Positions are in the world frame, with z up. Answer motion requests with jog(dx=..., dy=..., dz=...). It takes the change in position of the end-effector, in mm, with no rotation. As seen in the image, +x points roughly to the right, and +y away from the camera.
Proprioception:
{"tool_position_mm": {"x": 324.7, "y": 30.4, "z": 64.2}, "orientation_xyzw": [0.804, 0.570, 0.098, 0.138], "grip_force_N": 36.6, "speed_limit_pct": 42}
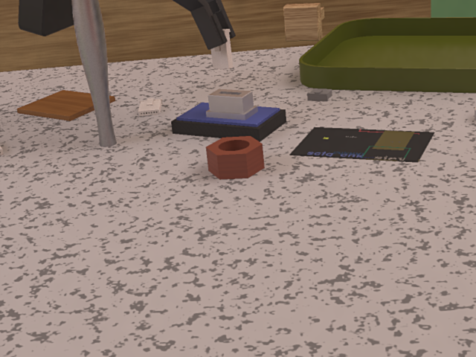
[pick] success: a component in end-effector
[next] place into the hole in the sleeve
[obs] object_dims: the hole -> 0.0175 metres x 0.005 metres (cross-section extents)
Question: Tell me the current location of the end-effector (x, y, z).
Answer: {"x": 324.7, "y": 30.4, "z": 64.2}
